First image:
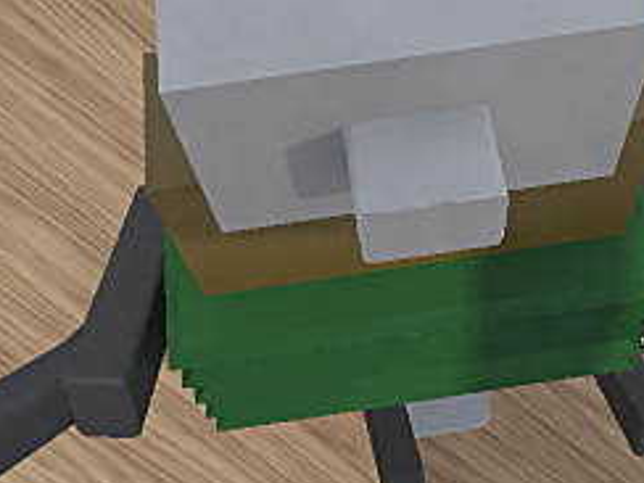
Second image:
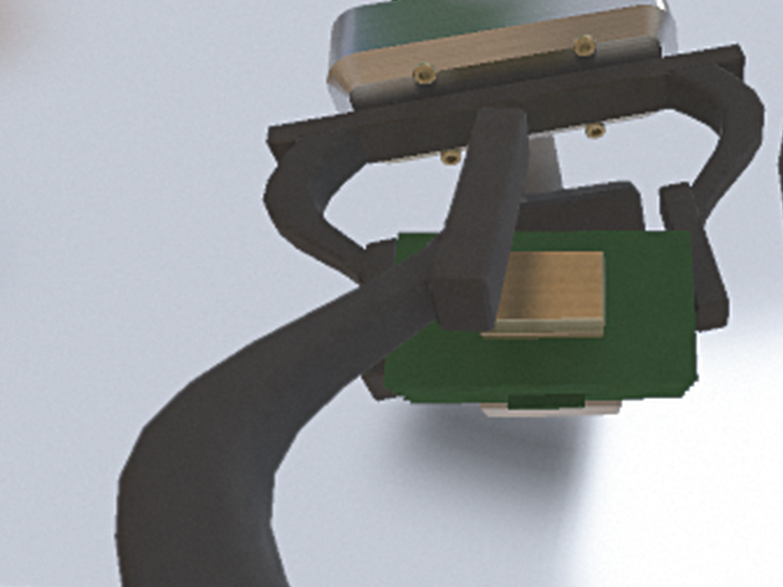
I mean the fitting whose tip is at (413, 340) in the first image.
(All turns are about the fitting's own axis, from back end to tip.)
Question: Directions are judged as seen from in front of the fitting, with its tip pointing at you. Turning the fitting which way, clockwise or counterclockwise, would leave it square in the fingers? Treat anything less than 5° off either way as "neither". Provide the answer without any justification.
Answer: Counterclockwise
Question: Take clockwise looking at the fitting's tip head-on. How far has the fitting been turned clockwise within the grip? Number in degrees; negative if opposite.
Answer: 11
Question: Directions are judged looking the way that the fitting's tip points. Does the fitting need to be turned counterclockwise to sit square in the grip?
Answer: No
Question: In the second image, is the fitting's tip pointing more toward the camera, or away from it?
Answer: Toward
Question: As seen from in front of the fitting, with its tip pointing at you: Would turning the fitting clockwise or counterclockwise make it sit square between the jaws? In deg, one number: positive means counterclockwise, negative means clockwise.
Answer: 11
